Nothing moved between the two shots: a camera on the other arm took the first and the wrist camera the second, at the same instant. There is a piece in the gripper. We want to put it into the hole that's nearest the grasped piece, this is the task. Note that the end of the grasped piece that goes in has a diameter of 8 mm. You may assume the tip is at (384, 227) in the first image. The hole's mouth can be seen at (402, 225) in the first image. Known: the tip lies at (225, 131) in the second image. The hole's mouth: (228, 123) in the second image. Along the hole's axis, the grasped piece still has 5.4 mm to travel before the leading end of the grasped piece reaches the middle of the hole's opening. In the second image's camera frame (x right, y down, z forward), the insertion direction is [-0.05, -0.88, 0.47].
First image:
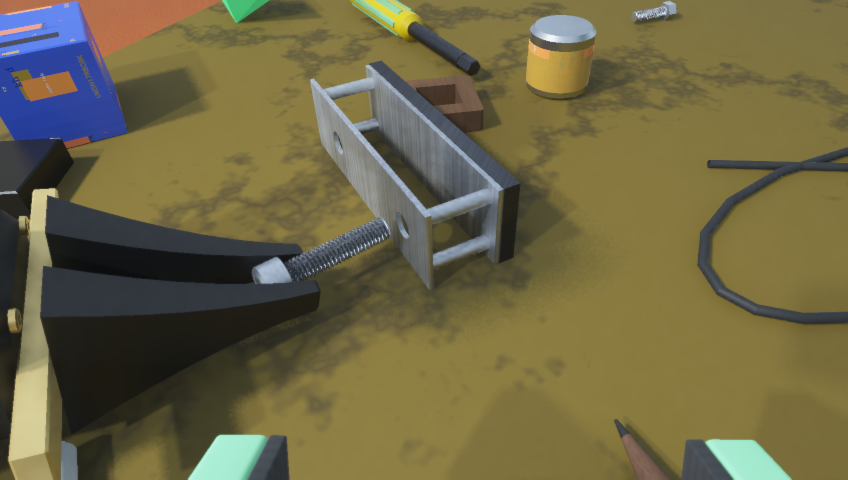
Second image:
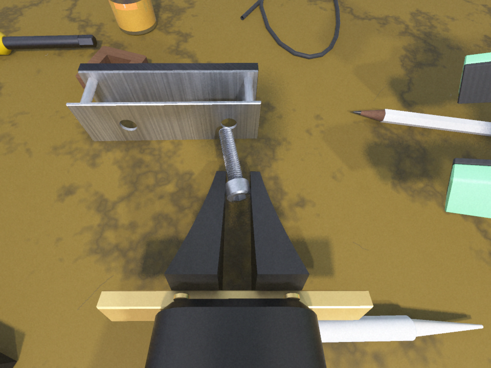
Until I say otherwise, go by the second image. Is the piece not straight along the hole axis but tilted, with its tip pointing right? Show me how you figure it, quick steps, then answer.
Tip at (225, 131)
30 mm back along its center line: (235, 176)
If it were straight, that would be at (225, 177)
The difference has a component of 9.1 px right
At about 1.95 px/mm, that's 9.1 / 1.95 = 4.7 mm
Its tail end leans asin(4.7 / 30) = 9° that way, so its tip points left
=> No
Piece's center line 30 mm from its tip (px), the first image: (299, 268)
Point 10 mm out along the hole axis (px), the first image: (373, 235)
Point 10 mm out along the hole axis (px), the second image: (229, 137)
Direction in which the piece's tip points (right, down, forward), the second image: [-0.20, -0.86, 0.46]
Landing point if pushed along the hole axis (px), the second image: (225, 124)
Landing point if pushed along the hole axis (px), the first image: (399, 222)

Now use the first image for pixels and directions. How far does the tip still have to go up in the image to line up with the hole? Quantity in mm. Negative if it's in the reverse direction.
-1.3

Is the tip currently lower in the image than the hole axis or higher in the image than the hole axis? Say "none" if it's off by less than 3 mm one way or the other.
none

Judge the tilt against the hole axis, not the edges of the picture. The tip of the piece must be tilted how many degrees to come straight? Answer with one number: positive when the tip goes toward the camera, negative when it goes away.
+7°

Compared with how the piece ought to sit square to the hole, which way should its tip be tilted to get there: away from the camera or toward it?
Toward it
